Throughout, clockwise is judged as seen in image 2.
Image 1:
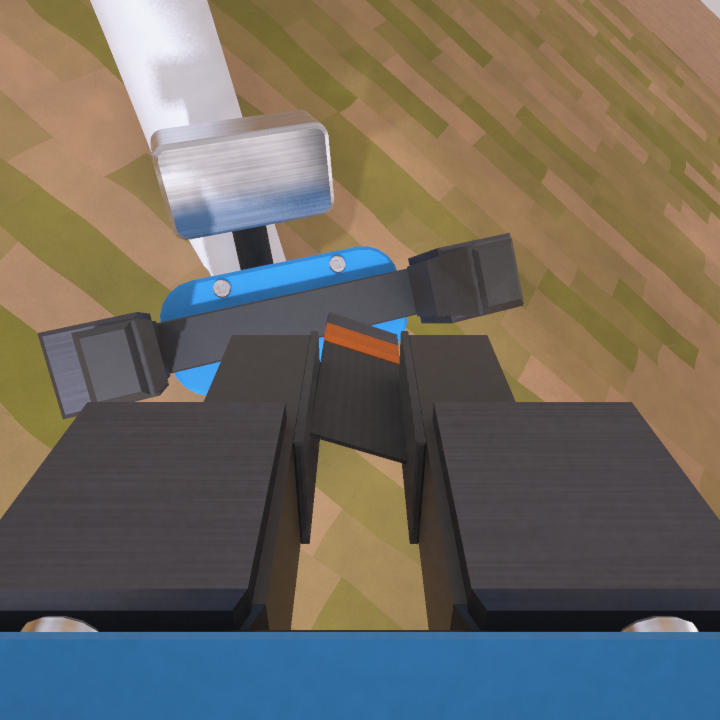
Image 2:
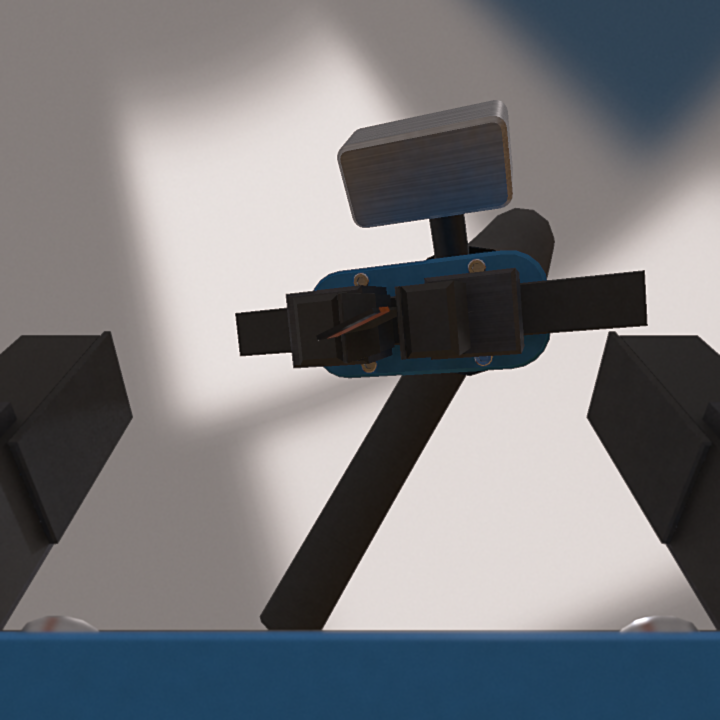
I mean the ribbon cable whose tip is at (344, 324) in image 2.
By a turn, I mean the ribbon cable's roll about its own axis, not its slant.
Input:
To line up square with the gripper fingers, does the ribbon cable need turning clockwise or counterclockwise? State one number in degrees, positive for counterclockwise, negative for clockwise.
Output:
-20
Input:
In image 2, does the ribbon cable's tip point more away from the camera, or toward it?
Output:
Toward
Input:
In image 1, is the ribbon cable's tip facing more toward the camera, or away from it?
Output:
Away
